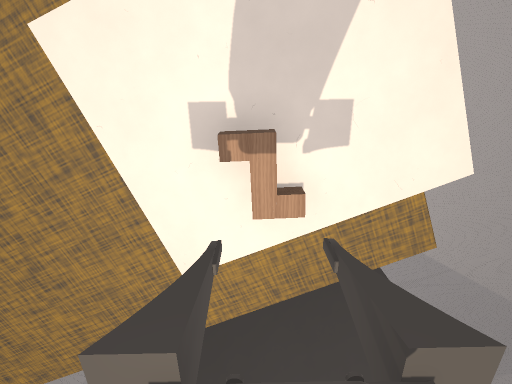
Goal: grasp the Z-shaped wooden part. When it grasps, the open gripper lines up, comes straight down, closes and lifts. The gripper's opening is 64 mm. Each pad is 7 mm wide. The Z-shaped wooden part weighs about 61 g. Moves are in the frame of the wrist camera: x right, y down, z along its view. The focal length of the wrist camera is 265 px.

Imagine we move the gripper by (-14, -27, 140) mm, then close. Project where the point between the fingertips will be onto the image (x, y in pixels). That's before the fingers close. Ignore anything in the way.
(253, 197)

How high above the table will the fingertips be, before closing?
-2 mm

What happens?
A finger hits the Z-shaped wooden part on the way in.

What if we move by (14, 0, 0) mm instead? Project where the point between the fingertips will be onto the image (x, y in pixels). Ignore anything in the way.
(294, 243)

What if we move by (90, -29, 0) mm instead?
(413, 198)
